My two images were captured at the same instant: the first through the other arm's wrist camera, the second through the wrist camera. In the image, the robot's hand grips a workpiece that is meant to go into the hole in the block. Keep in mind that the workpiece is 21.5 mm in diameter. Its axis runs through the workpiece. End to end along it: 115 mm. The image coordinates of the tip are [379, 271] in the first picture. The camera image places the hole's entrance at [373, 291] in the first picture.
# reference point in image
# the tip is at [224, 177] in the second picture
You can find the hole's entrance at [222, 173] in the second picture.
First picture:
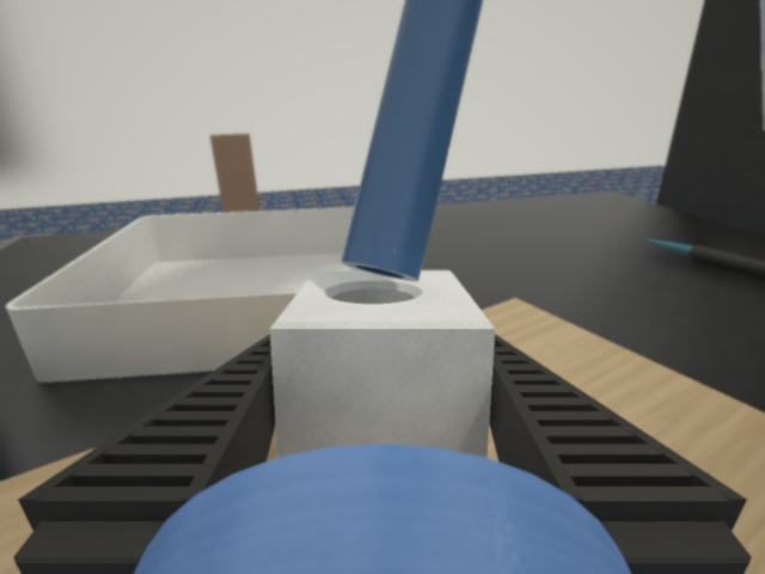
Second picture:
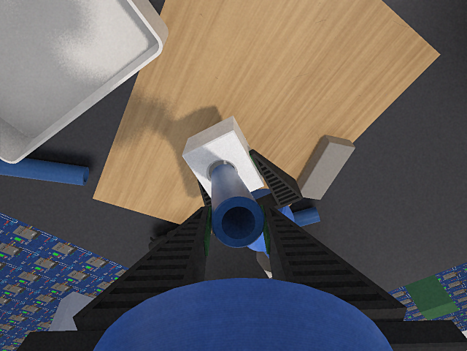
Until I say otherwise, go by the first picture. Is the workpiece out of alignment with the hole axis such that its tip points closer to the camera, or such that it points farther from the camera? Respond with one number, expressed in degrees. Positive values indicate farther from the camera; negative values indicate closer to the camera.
-17

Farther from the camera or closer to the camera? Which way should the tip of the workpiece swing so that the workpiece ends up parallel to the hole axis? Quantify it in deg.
Farther, 17 degrees

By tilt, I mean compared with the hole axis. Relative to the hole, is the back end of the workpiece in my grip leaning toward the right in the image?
Yes

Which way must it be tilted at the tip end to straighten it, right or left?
right

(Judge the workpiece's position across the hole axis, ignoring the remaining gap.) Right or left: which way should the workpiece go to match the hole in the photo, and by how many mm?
Left, 2 mm

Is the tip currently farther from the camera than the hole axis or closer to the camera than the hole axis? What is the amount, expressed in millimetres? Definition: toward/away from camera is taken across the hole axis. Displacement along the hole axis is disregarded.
Closer, 1 mm
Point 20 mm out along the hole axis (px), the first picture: [372, 217]
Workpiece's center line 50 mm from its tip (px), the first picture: [421, 95]
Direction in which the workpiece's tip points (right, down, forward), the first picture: [-0.23, 0.97, -0.07]
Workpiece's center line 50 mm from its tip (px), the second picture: [228, 189]
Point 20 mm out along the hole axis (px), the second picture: [221, 186]
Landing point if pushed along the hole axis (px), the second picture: [224, 173]
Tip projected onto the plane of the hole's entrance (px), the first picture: [379, 292]
